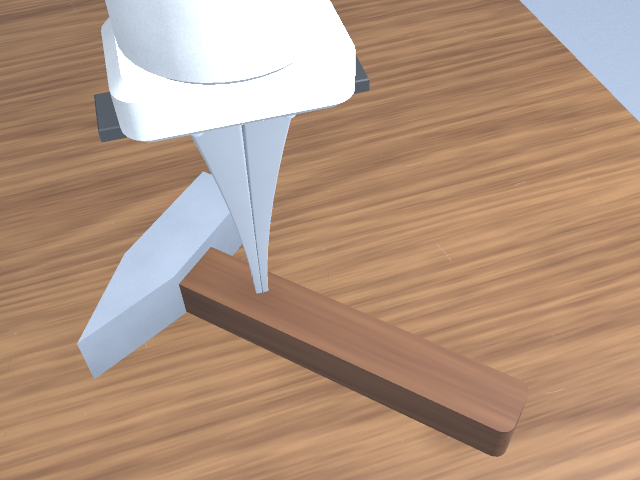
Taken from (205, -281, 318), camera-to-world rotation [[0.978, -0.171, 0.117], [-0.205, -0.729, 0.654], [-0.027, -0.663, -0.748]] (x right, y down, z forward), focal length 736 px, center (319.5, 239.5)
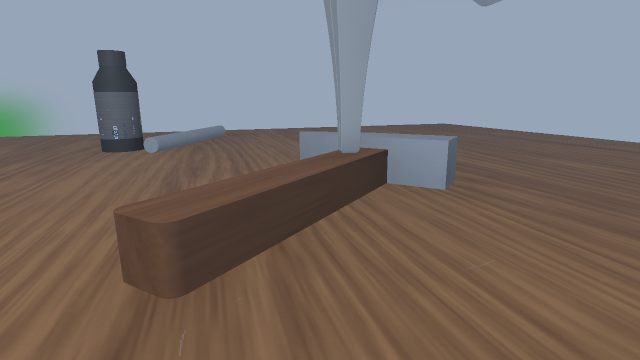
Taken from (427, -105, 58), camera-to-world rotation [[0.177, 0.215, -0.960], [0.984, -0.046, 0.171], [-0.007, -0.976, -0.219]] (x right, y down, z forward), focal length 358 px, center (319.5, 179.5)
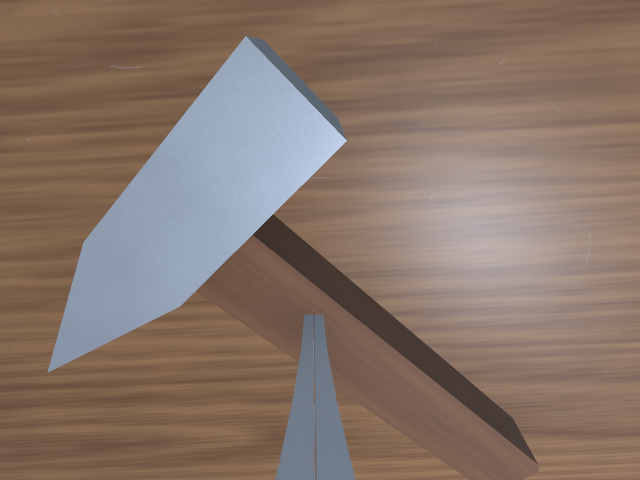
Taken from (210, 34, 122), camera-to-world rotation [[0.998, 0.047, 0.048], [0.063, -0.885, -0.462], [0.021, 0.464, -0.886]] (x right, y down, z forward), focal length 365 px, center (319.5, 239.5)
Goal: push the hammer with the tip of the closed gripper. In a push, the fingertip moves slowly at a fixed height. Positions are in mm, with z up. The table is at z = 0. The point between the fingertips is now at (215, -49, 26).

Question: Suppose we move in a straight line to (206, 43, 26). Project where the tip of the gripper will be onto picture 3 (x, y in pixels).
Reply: (296, 2)

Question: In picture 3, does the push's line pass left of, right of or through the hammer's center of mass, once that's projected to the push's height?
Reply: Right of it

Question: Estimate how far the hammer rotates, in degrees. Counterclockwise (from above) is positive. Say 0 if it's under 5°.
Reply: 18
